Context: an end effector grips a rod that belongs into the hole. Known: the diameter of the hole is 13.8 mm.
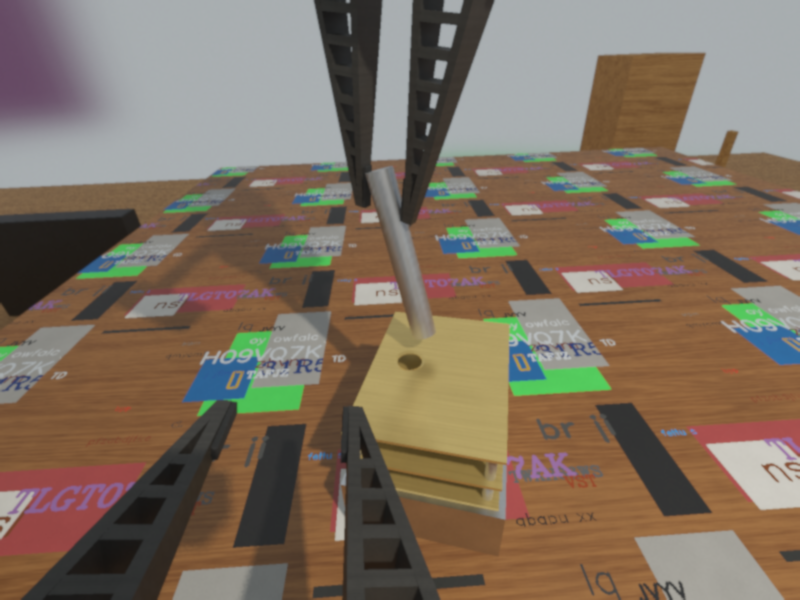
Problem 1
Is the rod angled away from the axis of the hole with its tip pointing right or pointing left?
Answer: Right
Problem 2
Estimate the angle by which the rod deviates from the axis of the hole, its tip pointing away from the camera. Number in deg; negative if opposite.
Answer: -10
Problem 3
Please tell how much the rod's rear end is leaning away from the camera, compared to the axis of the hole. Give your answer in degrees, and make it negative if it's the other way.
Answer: 10
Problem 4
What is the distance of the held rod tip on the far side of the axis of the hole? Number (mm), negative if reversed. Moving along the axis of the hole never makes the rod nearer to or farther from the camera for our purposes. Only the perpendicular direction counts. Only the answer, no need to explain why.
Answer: 6.9
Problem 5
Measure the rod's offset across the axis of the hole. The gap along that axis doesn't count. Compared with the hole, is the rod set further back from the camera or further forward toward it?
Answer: Further back
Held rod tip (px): (424, 333)
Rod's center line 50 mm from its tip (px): (400, 247)
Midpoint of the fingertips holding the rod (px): (384, 213)
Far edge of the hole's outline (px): (409, 352)
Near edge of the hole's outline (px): (409, 368)
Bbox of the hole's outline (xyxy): [397, 352, 422, 368]
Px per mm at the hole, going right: 1.8
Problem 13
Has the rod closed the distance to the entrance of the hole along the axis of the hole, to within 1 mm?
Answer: No
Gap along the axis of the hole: 13.3 mm
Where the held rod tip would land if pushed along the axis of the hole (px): (424, 352)
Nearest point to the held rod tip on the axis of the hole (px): (409, 341)
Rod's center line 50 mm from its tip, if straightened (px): (423, 249)
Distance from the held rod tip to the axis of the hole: 10.6 mm
